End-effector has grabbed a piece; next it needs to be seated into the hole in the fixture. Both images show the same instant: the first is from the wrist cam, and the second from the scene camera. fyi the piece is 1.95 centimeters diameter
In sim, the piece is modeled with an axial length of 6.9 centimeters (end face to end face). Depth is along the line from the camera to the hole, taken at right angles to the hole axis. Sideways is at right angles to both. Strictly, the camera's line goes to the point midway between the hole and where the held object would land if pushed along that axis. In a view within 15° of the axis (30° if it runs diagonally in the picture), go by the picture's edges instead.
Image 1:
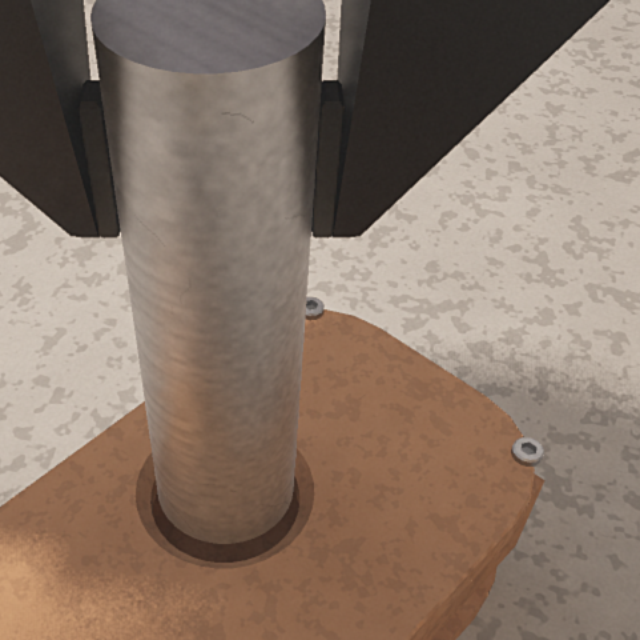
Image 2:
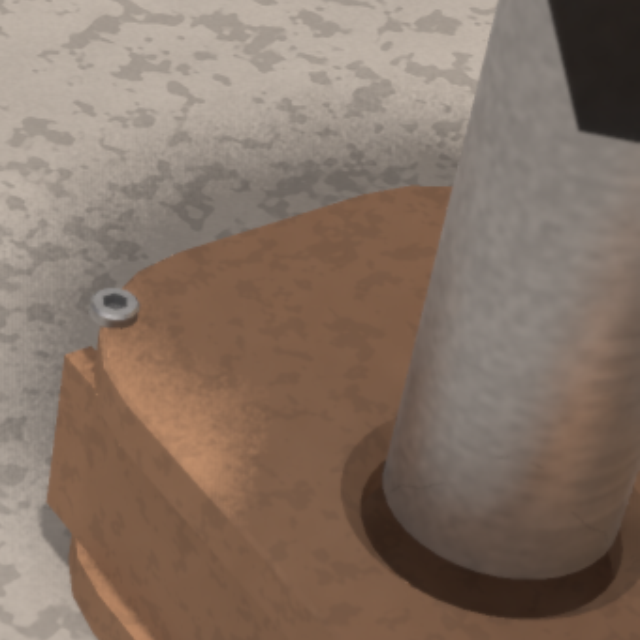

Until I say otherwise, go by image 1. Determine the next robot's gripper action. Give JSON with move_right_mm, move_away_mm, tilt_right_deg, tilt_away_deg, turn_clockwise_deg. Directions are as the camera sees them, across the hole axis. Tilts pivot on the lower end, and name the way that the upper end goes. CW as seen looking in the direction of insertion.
{"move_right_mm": -0.1, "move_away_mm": 0.1, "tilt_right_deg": 0, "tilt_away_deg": 0, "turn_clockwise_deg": 0}

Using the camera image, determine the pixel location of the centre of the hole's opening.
[225, 488]

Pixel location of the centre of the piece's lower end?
[225, 484]

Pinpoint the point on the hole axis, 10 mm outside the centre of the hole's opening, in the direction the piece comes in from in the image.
[223, 447]

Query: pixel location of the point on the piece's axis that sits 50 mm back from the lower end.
[215, 199]

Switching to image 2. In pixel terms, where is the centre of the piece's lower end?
[500, 496]

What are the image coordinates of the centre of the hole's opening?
[495, 508]

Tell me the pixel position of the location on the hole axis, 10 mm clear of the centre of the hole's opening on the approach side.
[520, 421]

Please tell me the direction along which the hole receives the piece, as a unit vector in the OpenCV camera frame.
[0.00, 0.76, 0.65]

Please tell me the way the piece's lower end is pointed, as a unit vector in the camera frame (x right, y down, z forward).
[0.00, 0.77, 0.64]

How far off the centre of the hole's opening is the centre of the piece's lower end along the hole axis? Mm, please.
1.4 mm

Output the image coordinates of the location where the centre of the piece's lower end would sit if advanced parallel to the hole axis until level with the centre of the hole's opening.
[496, 507]

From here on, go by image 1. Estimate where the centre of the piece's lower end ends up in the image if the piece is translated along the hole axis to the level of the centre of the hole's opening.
[225, 489]
